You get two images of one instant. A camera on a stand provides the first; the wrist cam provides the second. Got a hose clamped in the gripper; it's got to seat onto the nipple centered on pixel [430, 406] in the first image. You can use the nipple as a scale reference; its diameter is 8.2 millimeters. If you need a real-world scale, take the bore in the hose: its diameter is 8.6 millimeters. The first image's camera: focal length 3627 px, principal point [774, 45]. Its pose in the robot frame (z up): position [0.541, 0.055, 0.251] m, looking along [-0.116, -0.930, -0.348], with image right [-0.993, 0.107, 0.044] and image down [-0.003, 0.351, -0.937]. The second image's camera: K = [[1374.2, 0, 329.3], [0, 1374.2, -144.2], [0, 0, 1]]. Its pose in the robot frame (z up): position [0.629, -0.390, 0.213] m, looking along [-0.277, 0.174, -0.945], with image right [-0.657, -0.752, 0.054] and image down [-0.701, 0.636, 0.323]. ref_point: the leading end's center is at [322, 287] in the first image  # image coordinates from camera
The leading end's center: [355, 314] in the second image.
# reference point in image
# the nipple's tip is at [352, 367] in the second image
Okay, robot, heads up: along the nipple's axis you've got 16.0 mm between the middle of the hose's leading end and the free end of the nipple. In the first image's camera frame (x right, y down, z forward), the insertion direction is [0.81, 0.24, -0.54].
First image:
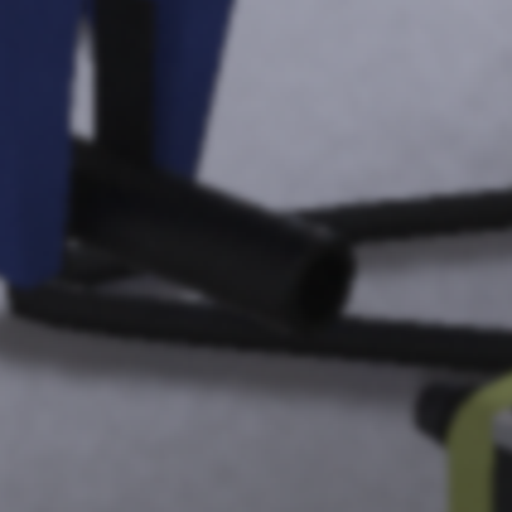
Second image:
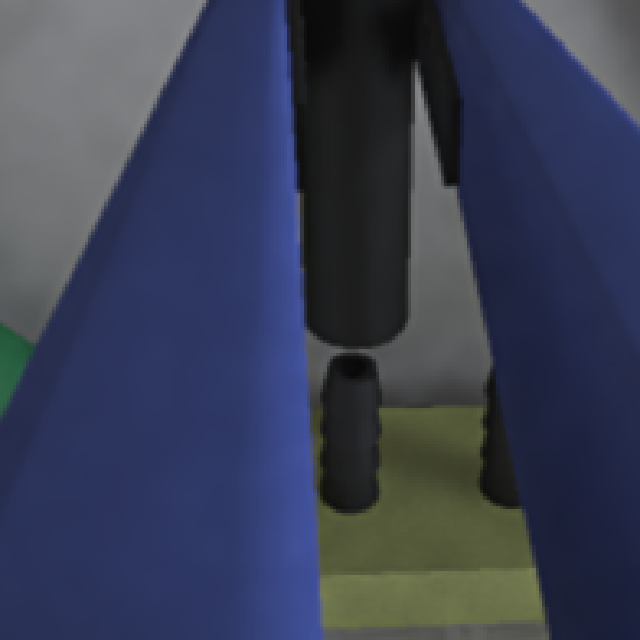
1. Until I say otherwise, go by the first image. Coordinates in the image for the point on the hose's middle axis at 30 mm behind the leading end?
[133, 211]
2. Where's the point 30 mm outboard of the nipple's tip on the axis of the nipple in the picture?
[238, 332]
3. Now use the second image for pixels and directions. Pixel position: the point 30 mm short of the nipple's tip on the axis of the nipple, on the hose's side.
[357, 163]
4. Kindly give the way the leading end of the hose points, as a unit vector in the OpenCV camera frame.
[0.00, 0.93, 0.36]
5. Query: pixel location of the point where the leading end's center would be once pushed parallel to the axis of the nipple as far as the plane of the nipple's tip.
[352, 424]
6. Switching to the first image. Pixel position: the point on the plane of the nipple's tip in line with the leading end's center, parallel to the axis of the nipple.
[427, 326]
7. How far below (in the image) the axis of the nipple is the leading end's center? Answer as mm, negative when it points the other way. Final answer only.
-8
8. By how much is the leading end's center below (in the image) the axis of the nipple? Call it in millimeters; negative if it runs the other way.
-8
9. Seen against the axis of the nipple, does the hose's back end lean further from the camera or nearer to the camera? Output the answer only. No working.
nearer
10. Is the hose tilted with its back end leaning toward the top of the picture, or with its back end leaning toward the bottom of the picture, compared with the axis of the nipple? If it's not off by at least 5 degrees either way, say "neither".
neither
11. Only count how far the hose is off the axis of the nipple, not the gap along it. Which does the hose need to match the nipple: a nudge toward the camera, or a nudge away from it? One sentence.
It needs a nudge away from the camera.
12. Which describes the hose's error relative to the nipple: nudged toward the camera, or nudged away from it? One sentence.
It's nudged toward the camera.
